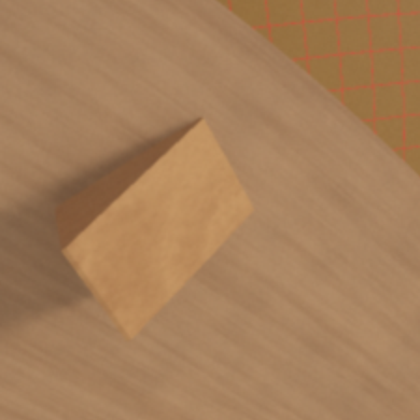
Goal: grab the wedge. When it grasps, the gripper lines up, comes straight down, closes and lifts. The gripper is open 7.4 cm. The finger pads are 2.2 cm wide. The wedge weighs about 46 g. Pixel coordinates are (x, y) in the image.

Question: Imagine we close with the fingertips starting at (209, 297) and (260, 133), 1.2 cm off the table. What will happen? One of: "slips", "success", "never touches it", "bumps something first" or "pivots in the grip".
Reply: slips
